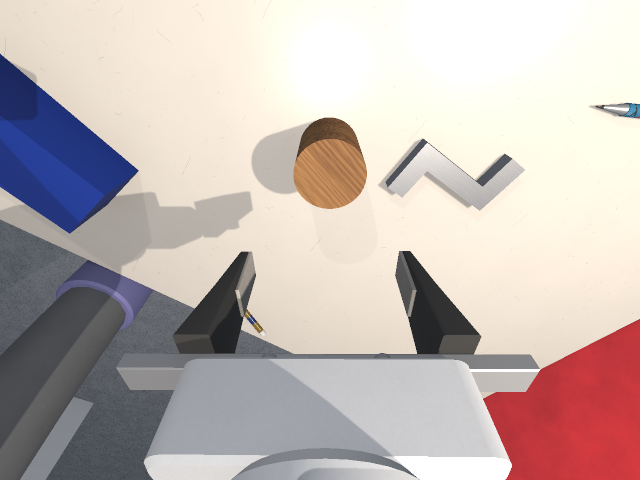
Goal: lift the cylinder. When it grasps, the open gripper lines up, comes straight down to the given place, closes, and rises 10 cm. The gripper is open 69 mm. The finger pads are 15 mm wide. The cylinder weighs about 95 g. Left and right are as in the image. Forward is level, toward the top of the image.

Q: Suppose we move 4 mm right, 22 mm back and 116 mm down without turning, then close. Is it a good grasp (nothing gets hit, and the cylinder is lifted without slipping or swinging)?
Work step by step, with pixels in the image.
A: Open fingertips: (288, 199) and (370, 198)
Their height above the table: 49 mm
Way in: clear.
The fingers overlap it by 19 mm from their tips.
They meet a corner or a slope.
That's too steep for friction to hold.
Answer: No

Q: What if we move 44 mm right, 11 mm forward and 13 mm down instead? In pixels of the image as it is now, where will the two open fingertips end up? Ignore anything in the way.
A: (344, 230) and (484, 230)

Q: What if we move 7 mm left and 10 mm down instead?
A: (245, 251) and (379, 251)

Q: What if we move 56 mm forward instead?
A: (236, 148) and (417, 147)

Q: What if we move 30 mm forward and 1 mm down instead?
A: (246, 207) and (406, 206)
